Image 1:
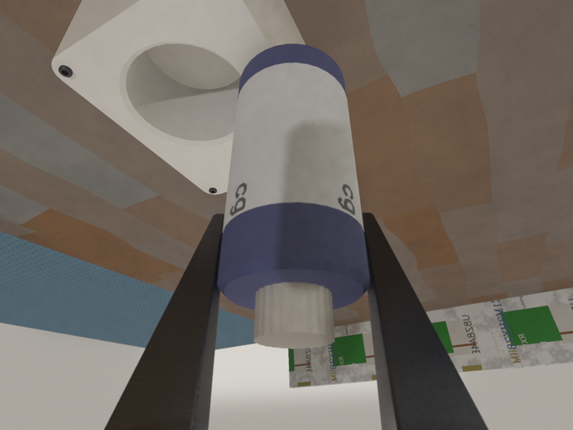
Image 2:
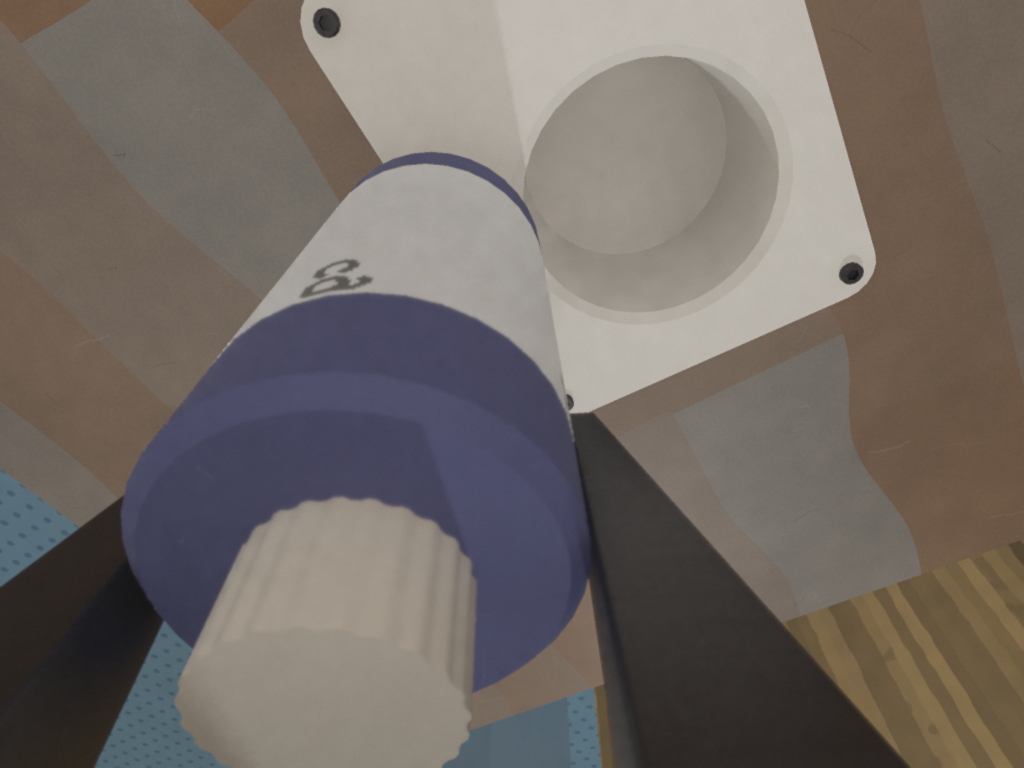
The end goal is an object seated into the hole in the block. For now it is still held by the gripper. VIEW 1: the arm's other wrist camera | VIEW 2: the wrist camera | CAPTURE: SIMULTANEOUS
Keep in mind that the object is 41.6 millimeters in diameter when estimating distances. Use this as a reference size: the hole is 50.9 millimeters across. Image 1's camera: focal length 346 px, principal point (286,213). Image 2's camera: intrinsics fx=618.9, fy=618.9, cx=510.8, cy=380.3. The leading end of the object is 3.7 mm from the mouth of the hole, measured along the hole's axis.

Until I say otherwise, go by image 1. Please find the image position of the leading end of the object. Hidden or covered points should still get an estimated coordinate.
(291,89)
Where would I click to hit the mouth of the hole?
(189,102)
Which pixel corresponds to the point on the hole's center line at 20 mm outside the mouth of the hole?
(184,137)
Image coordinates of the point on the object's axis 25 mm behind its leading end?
(292,135)
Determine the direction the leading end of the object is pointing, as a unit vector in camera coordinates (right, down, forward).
[0.00, -0.86, 0.52]
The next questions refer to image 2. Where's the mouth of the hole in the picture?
(650,200)
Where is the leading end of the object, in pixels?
(438,256)
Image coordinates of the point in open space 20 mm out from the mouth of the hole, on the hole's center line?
(670,232)
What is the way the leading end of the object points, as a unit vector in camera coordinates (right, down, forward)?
[-0.02, -0.52, 0.85]
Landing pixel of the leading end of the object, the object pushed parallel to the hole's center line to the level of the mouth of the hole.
(440,250)
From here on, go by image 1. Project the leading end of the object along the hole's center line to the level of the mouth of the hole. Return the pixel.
(291,83)
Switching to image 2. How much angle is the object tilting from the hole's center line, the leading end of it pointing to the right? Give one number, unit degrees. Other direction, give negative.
-2
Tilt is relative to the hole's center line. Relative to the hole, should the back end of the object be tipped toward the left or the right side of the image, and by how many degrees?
Toward the left side, 2 degrees
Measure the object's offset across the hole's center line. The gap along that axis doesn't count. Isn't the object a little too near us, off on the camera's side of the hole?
No
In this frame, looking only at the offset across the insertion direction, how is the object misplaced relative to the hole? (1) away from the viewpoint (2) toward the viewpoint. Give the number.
1
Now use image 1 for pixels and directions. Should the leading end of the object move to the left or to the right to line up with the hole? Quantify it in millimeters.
41.2 mm left
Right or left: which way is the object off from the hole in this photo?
It's off to the right.
